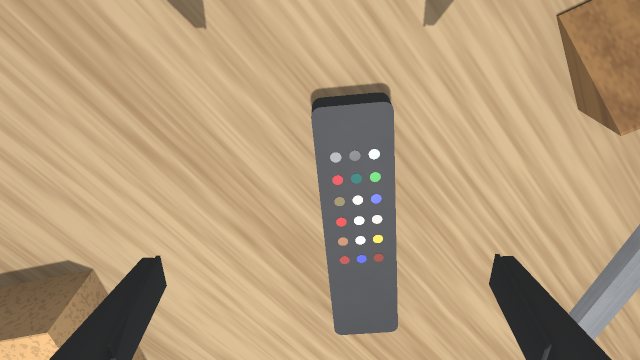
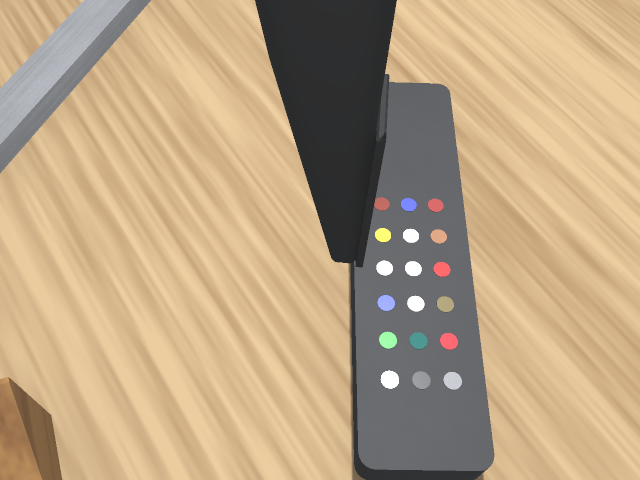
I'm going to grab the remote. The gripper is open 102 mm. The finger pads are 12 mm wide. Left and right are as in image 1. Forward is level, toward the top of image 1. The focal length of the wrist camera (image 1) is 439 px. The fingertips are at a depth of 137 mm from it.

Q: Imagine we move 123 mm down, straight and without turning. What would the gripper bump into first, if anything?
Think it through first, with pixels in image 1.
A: Path of the gripper's tip: (326, 269) to (325, 128)
Height above the table: 161 mm to 38 mm
Nothing is in the way.
Answer: Nothing

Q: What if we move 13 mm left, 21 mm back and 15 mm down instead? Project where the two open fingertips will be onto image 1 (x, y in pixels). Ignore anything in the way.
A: (150, 289) and (430, 288)
